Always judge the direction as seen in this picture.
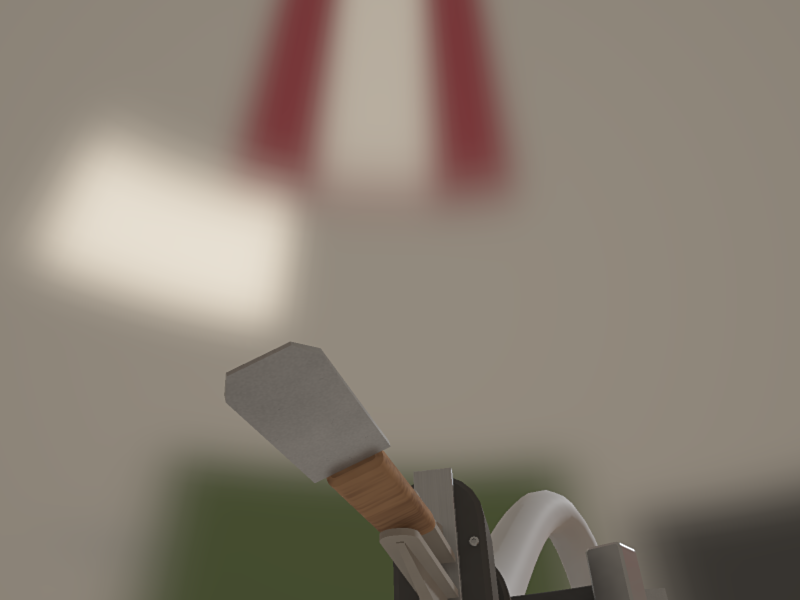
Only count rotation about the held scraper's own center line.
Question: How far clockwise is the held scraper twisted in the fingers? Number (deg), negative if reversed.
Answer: -19
